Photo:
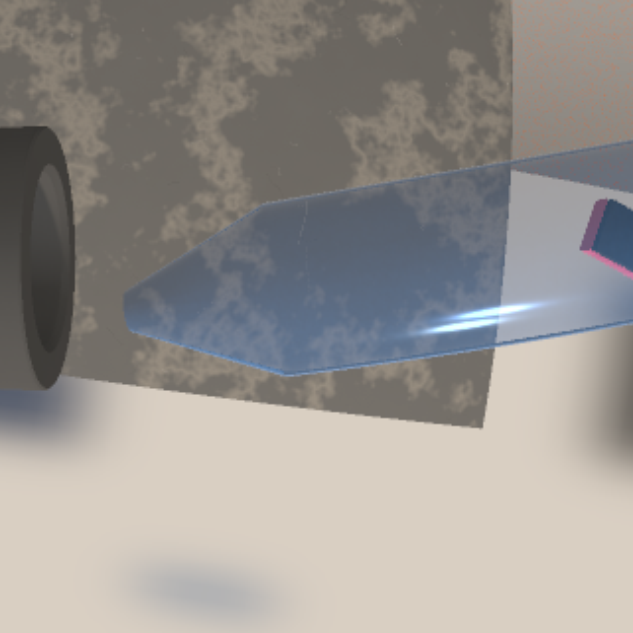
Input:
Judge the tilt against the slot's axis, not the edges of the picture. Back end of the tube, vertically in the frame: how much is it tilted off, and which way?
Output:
8°, up
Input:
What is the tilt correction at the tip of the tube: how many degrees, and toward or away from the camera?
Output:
10° toward the camera
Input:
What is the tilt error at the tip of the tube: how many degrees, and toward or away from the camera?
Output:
10° away from the camera
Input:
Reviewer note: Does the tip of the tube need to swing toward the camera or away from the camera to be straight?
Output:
The tip needs to swing 10° toward the camera.
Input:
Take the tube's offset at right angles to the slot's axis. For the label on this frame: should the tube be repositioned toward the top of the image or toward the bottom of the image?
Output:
Top
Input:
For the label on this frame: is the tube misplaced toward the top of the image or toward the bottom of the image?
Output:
Bottom
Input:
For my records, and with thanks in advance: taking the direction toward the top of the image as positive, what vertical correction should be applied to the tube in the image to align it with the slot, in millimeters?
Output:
+8.9 mm
